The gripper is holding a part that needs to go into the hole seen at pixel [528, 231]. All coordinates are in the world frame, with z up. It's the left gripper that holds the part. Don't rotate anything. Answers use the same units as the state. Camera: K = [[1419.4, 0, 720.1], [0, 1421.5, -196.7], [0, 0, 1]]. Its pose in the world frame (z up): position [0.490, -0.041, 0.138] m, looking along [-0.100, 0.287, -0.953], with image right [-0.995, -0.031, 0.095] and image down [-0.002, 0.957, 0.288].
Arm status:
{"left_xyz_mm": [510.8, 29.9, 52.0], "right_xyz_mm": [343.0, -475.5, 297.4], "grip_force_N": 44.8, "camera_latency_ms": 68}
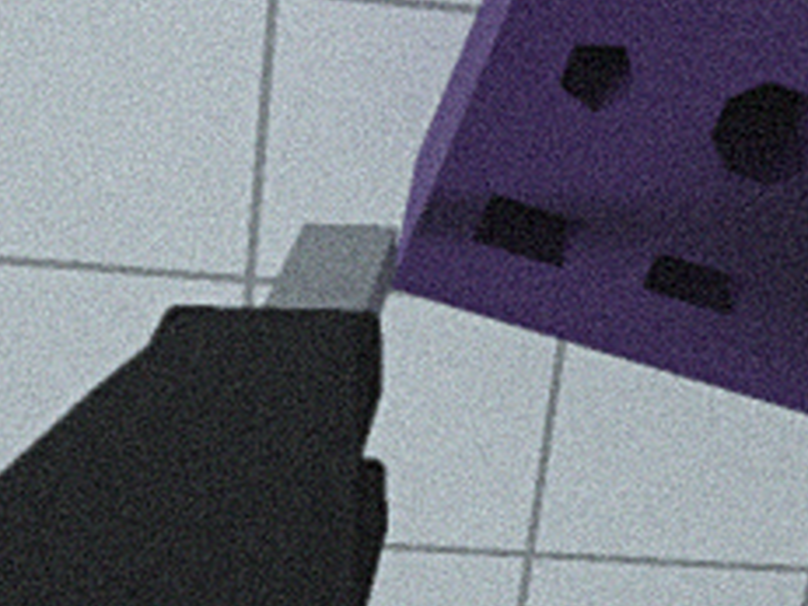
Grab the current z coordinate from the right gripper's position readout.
297.4 mm

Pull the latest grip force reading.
44.8 N

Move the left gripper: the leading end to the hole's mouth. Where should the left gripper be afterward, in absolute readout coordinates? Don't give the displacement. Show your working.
Now at [510.8, 29.9, 52.0]
Move by [-14.9, 2.9, -5.5]
x: 510.8 - 14.9 = 495.9
y: 29.9 + 2.9 = 32.8
z: 52.0 - 5.5 = 46.5
=> [495.9, 32.8, 46.5]

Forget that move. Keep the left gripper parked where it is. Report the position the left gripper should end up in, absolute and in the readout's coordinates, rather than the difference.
[510.8, 29.9, 52.0]
